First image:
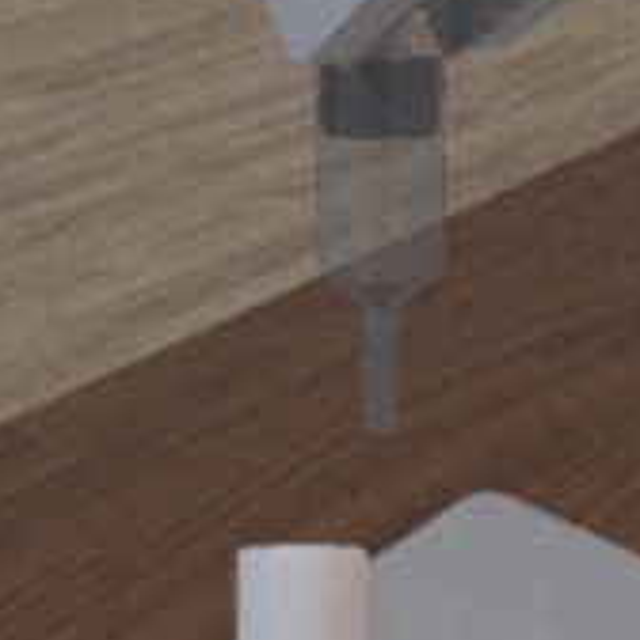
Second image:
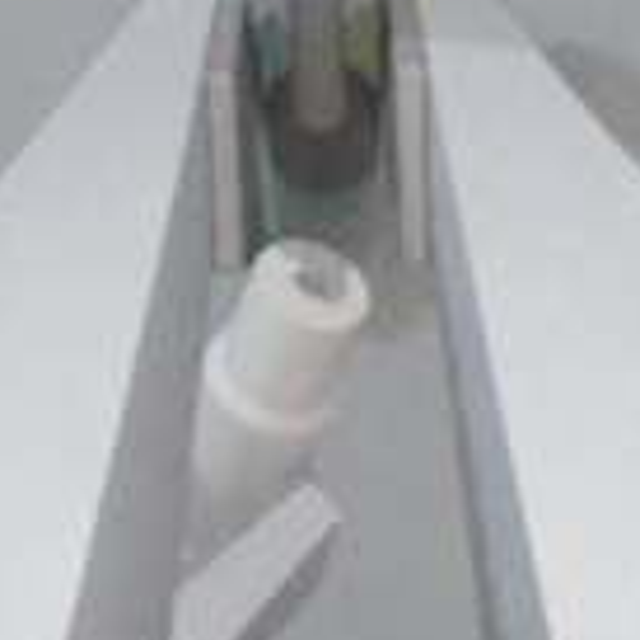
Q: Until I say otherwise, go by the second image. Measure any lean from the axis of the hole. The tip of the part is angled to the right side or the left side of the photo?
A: It is angled to the right side.
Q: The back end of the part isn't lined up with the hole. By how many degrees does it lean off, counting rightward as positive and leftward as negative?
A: -13°
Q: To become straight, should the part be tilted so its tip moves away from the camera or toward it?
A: It should be tilted so its tip moves toward the camera.
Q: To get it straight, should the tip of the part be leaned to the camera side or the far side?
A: Lean it 25° to the camera side.
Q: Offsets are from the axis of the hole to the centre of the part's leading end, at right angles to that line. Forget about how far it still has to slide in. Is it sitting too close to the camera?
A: Yes
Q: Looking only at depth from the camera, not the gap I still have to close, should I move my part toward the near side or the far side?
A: Toward the far side.
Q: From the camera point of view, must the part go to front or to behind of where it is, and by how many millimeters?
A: To behind, 13.9 mm
